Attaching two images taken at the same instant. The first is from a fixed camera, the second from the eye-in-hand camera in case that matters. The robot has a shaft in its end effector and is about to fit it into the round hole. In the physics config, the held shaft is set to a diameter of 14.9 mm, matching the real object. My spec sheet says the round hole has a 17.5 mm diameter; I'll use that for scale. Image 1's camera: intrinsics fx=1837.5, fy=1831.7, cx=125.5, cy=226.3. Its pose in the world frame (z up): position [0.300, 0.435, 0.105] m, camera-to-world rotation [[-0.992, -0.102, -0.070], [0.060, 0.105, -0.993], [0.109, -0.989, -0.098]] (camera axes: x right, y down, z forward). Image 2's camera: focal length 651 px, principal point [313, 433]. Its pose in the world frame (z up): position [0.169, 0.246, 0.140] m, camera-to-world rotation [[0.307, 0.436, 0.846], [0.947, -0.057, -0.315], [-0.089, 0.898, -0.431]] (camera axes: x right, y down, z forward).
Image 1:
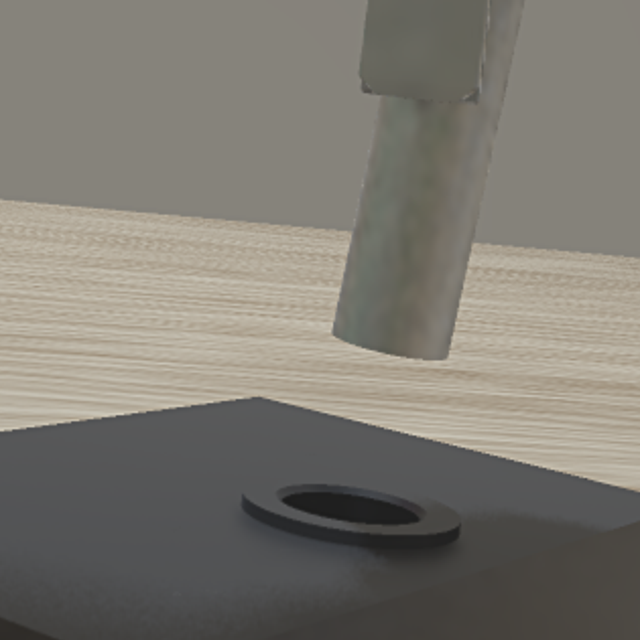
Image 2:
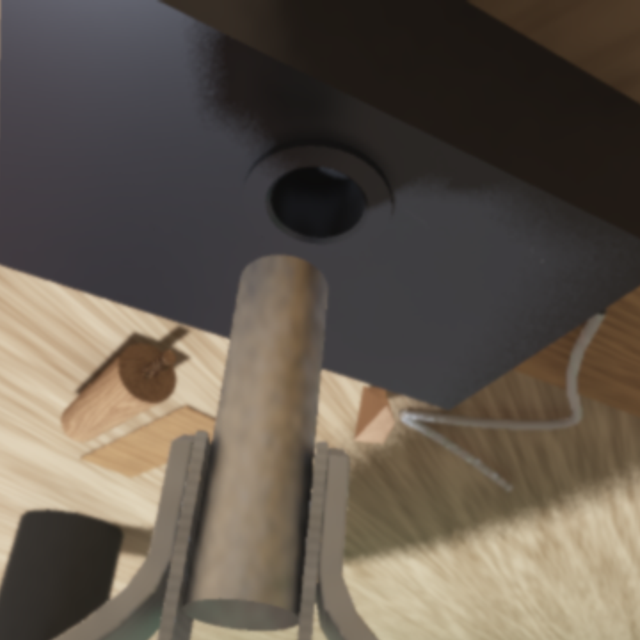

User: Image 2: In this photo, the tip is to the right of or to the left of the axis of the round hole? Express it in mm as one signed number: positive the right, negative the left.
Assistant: -4

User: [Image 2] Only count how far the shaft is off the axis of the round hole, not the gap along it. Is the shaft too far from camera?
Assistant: No

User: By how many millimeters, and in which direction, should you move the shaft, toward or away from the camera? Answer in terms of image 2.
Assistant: 2 mm away from the camera

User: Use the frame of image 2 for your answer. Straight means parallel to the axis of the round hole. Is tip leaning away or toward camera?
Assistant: away

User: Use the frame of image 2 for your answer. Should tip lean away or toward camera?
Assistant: toward
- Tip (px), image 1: [389, 344]
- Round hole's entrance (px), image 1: [351, 503]
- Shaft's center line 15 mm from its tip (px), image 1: [413, 229]
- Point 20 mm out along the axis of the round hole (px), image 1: [370, 348]
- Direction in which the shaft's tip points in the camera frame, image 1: [-0.18, 0.97, 0.13]
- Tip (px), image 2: [284, 287]
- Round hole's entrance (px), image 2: [316, 208]
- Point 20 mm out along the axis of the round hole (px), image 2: [306, 295]
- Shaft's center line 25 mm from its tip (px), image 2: [267, 412]
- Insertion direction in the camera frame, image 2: [0.09, -0.90, 0.43]
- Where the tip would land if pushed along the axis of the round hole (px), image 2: [296, 198]
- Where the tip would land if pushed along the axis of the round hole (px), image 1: [370, 500]

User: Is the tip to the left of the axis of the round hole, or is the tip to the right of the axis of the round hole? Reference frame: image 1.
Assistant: Right

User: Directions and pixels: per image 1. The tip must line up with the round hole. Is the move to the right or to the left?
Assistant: Left
